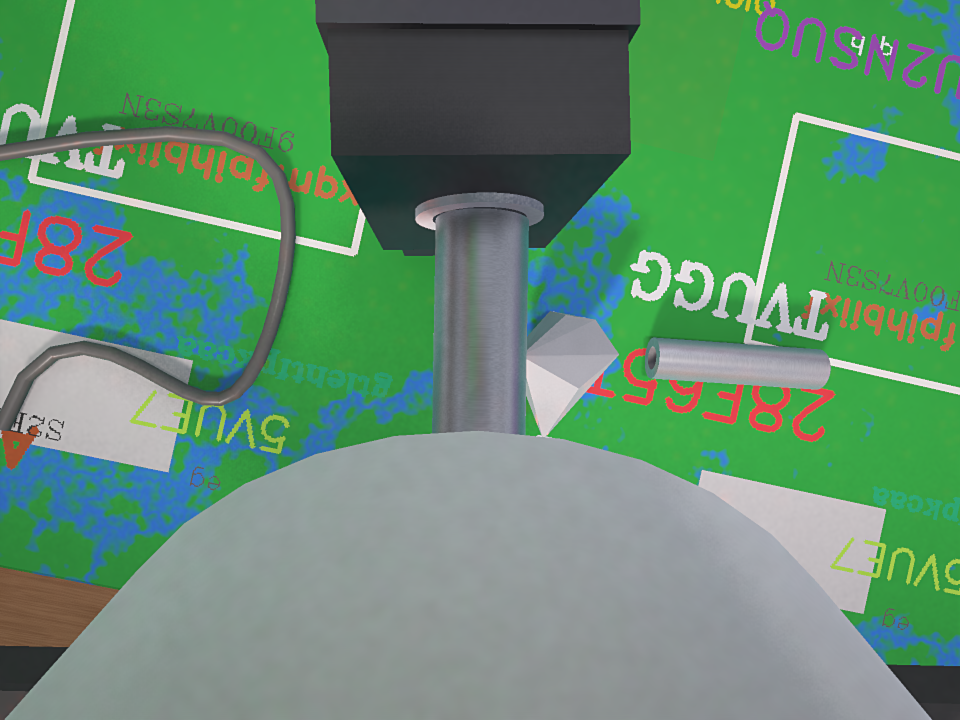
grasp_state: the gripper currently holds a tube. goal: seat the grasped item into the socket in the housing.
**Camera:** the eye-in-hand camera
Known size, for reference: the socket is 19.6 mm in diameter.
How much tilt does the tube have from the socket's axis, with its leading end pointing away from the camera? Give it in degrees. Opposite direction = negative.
1
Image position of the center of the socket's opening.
(479, 219)
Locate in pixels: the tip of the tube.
(482, 221)
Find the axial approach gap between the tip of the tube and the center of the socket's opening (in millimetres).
0.6
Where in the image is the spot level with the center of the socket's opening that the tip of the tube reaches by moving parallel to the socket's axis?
(482, 218)
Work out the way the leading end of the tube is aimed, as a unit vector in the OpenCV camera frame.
[0.02, -1.00, 0.01]
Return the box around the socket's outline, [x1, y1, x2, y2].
[432, 207, 526, 229]
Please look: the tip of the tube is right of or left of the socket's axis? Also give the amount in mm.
0.5 mm right
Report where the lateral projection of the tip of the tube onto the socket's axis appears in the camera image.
(479, 222)
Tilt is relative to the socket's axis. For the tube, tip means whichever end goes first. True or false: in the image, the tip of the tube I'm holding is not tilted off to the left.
True
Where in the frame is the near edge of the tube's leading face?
(482, 208)
